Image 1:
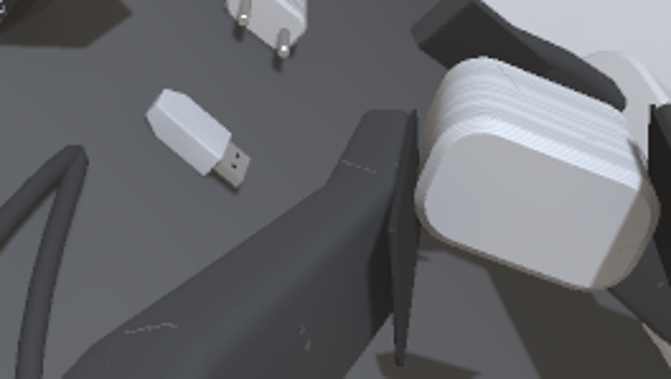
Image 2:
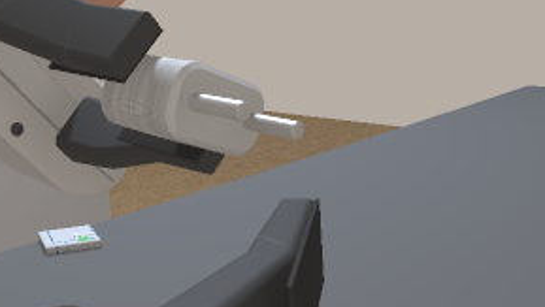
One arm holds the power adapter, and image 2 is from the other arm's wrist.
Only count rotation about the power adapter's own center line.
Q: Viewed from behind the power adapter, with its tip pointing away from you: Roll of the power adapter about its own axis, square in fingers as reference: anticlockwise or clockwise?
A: Clockwise
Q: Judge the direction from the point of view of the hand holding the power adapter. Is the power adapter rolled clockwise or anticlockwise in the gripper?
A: Clockwise
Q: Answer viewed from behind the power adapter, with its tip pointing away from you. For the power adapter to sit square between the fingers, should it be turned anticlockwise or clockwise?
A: Anticlockwise
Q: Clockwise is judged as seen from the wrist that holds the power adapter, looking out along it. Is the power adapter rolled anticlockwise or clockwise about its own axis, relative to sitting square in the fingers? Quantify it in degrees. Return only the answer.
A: Clockwise, 24.1°
